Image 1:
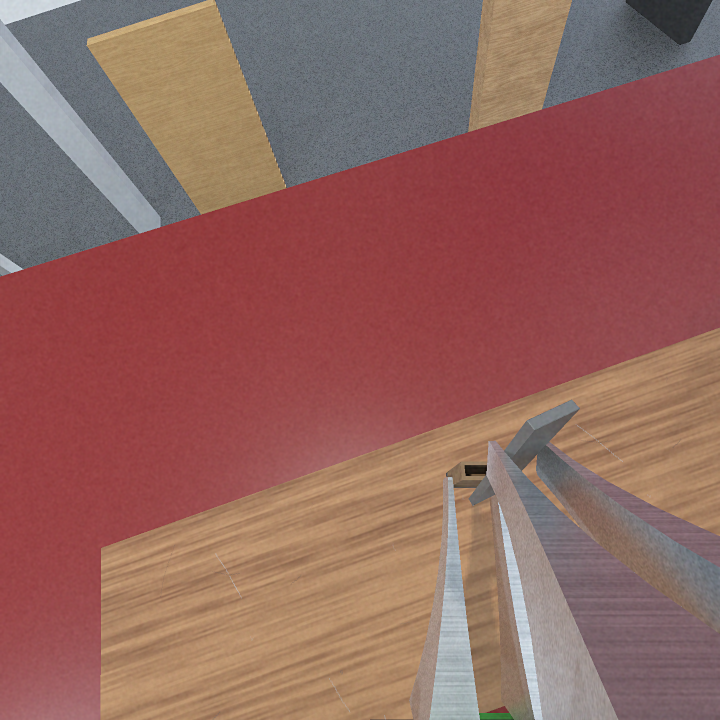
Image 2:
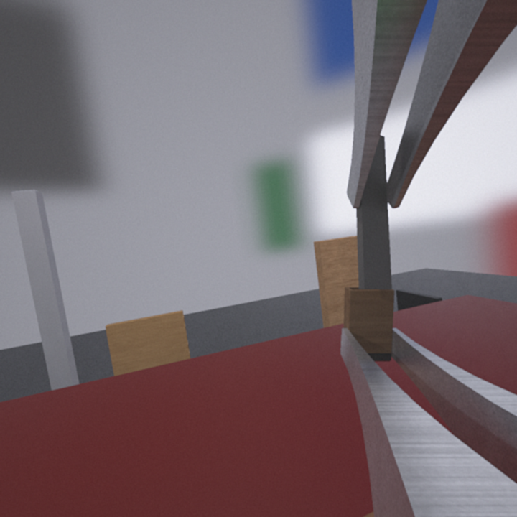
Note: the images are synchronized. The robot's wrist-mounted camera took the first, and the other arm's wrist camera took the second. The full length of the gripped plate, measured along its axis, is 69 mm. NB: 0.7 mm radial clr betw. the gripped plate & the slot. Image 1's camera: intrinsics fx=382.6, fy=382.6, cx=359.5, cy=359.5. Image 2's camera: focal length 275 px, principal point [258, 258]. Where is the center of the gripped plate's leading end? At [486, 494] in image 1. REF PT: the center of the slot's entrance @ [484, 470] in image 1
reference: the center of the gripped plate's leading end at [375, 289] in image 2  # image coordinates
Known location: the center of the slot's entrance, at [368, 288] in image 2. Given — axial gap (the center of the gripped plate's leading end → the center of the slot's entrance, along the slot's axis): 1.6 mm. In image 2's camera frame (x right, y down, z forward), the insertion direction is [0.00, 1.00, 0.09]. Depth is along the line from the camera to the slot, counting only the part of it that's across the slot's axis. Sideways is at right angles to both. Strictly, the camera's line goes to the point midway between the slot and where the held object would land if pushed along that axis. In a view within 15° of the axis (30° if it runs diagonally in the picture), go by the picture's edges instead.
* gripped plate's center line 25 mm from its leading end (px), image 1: [504, 472]
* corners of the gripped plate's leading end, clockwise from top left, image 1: [468, 498], [499, 483], [503, 490], [472, 506]
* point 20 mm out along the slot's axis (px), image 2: [370, 244]
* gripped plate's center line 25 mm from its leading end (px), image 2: [373, 230]
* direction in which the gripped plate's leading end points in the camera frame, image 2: [-0.01, 0.99, -0.11]
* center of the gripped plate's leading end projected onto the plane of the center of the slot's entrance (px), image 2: [375, 293]
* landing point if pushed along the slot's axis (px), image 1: [485, 494]
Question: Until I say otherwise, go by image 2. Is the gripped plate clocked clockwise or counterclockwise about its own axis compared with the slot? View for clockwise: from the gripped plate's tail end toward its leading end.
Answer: counterclockwise
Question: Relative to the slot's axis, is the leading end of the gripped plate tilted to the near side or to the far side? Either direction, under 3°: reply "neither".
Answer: near side
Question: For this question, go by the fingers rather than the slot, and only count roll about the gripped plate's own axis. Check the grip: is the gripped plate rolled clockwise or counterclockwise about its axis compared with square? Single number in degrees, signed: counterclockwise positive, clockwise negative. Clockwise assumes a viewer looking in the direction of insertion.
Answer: 24
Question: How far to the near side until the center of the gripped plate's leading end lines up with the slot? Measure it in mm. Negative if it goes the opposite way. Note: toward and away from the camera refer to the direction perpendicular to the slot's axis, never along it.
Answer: -9.5
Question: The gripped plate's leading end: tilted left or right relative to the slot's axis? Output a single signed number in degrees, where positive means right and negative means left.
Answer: 4
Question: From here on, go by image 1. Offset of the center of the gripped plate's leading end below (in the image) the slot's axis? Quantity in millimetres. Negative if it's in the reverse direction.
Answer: 8.7
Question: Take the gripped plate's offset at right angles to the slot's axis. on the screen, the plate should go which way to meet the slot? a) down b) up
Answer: b
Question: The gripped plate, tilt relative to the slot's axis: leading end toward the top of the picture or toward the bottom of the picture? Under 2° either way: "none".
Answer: down
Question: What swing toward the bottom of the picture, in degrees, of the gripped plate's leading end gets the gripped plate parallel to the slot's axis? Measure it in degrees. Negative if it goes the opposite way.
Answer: -11
